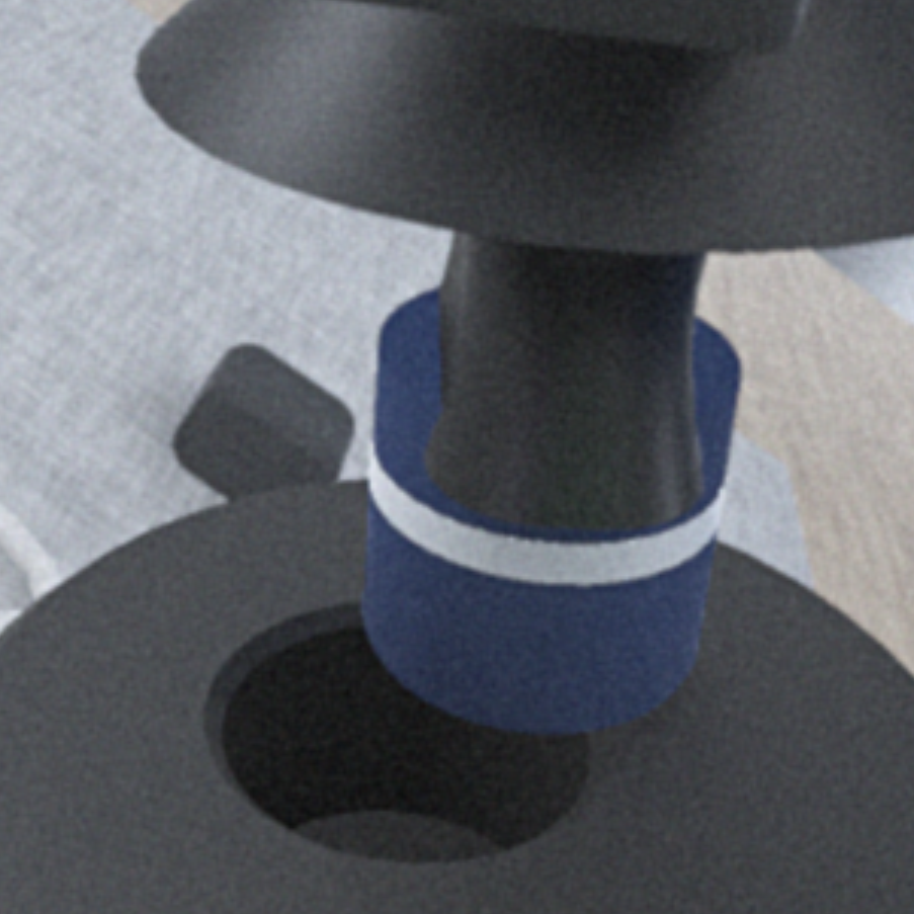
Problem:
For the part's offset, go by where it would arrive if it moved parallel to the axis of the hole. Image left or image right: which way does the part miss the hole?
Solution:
Image right

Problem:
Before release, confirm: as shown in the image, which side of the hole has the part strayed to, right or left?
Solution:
Right

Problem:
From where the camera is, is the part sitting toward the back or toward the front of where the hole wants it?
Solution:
back

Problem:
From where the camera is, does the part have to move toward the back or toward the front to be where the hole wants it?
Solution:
front
